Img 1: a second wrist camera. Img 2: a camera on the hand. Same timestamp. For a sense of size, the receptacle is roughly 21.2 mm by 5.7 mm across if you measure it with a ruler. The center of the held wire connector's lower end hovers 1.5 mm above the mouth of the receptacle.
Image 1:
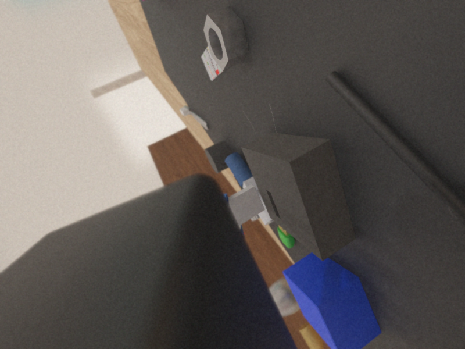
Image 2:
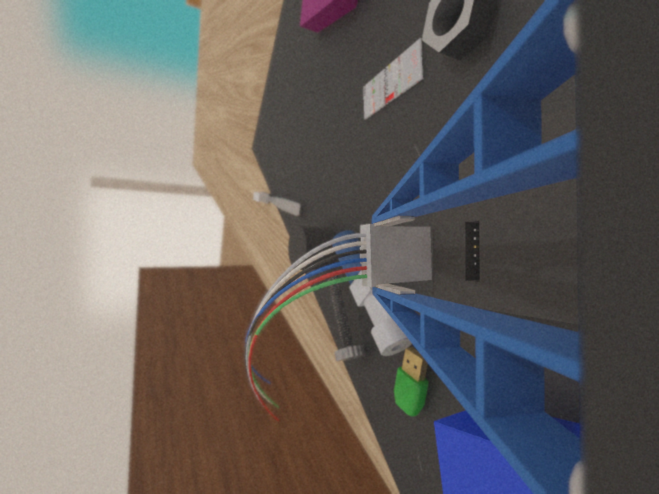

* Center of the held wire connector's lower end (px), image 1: (258, 196)
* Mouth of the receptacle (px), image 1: (273, 204)
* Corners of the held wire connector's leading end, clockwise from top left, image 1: (251, 183), (254, 186), (265, 209), (262, 207)
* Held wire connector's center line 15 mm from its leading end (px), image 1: (240, 207)
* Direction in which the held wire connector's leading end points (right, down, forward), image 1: [0.86, -0.49, 0.15]
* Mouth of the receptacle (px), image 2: (472, 251)
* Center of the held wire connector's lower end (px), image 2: (426, 253)
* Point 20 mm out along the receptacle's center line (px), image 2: (431, 250)
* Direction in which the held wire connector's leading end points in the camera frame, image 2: [0.89, -0.02, 0.46]
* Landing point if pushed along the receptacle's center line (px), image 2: (429, 253)
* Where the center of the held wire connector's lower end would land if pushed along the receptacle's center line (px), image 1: (260, 195)
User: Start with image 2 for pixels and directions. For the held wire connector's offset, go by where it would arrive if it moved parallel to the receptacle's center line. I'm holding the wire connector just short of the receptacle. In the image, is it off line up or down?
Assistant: down
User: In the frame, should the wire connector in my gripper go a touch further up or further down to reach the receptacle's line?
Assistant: up
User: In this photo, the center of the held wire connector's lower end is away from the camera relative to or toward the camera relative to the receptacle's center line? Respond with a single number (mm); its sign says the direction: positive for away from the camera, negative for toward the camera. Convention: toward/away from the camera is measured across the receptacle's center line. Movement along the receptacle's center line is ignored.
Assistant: 20.1
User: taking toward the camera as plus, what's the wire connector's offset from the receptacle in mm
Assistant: -20.1 mm
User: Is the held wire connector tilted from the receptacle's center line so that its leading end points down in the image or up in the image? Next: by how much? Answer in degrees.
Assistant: 2 degrees up
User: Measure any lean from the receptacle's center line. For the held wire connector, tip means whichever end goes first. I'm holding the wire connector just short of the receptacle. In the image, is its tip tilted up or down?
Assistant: Up
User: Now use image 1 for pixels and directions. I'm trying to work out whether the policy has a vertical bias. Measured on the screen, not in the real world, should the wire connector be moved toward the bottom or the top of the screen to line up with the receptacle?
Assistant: Bottom
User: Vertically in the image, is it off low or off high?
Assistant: High
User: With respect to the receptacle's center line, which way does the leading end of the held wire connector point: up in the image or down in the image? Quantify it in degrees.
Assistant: 1 degree up
